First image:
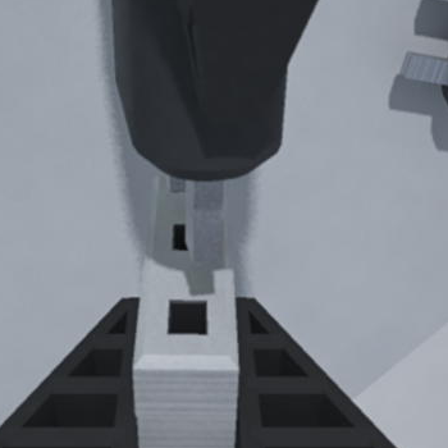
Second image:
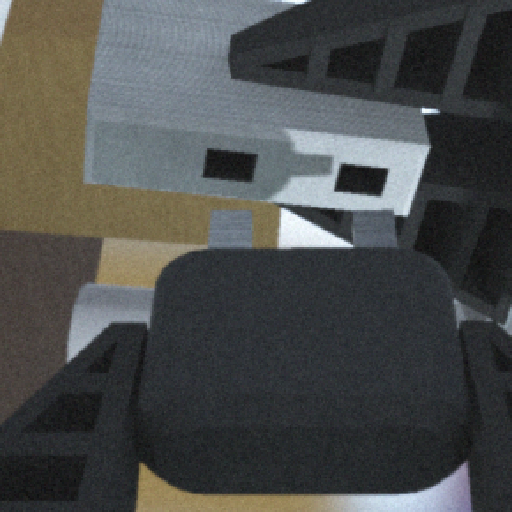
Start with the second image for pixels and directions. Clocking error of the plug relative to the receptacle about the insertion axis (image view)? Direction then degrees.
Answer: CCW 10 deg
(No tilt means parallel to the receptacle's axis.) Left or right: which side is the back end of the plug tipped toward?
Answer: Left
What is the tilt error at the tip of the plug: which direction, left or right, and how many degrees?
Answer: Right, 3°
